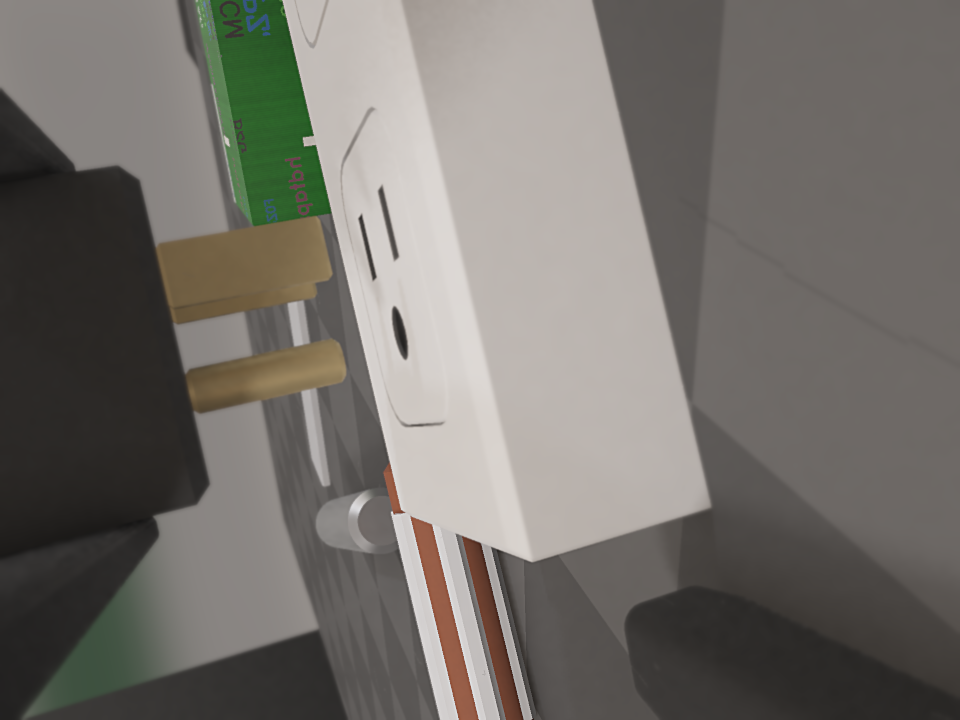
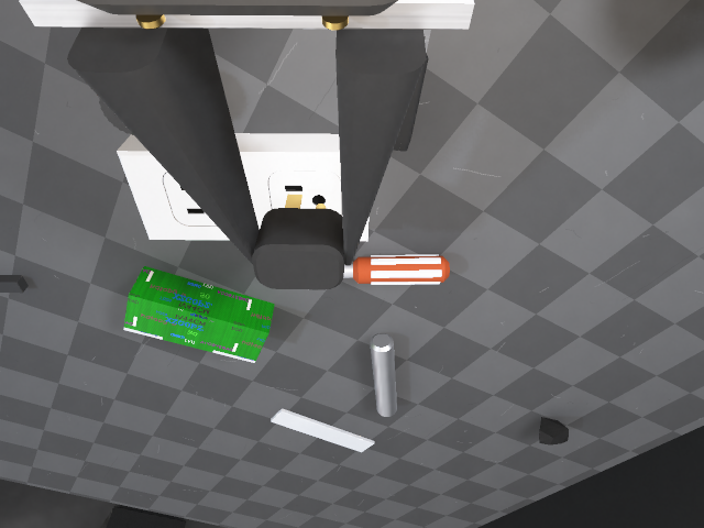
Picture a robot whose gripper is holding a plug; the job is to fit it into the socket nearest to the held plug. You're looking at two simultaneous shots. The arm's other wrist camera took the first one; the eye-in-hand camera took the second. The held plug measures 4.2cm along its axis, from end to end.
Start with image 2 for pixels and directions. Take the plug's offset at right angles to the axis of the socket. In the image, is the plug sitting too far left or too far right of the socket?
Right

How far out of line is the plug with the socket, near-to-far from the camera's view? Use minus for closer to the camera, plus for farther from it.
-1.4 mm

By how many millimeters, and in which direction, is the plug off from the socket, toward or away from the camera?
1.4 mm toward the camera
